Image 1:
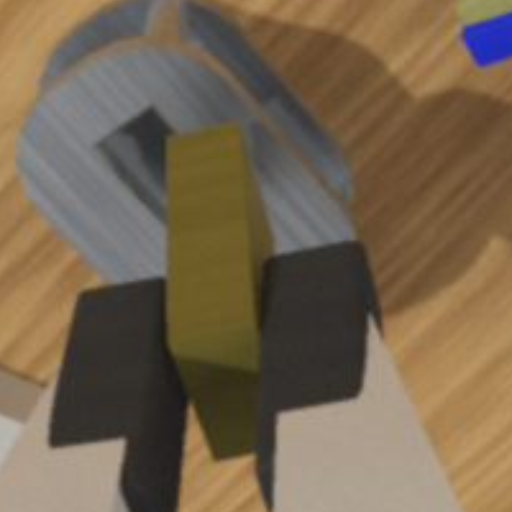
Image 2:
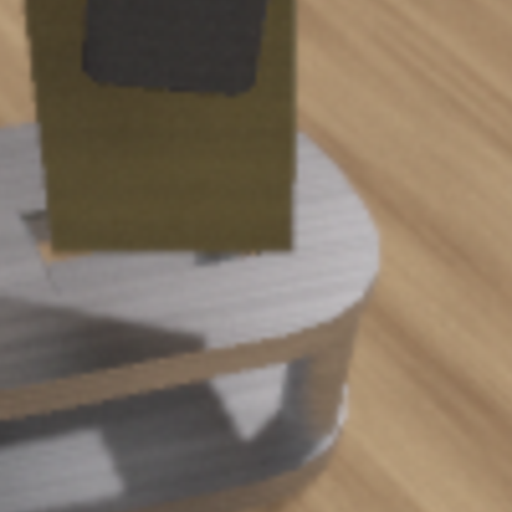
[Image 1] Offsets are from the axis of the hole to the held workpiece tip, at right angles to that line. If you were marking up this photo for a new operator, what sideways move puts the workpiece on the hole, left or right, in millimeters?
Left, 6.0 mm

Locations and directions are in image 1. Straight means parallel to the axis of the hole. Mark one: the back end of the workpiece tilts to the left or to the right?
right

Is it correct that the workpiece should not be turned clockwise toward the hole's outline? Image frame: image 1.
Yes

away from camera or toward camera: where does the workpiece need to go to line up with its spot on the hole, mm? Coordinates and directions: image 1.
away from camera, 4.2 mm

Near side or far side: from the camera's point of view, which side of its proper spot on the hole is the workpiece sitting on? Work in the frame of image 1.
Near side

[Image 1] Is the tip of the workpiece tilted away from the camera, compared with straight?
No

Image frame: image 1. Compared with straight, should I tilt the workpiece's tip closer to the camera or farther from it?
Farther from the camera.
